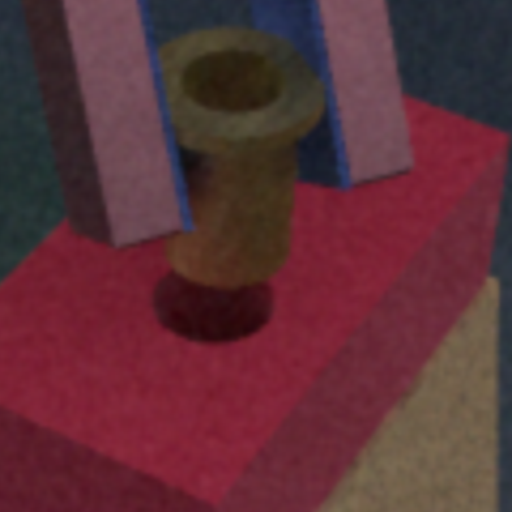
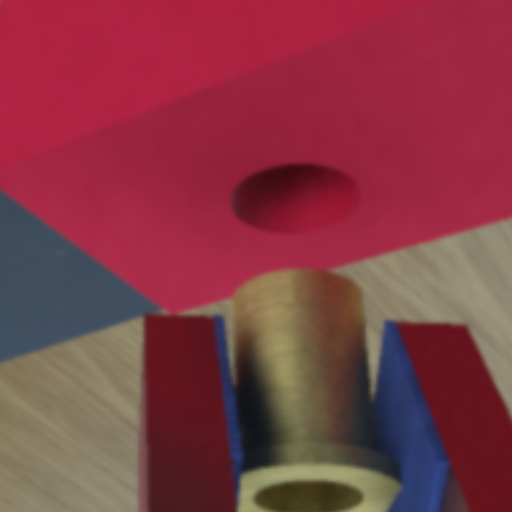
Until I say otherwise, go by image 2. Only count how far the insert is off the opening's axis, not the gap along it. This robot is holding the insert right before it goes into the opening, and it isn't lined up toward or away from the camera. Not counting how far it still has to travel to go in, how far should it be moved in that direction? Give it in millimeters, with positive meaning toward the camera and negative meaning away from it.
+2.8 mm

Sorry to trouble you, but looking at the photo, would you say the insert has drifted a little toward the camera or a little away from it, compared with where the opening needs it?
away
